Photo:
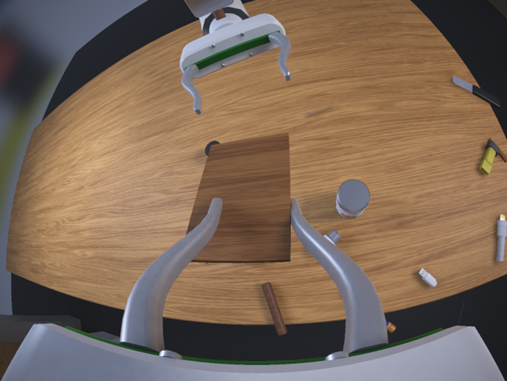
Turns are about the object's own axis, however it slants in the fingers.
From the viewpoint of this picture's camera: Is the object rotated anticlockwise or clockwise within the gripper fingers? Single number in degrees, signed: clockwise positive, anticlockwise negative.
-15.4

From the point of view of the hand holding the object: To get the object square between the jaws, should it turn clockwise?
yes

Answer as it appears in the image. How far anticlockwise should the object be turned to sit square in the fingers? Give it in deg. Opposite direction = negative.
-15.4
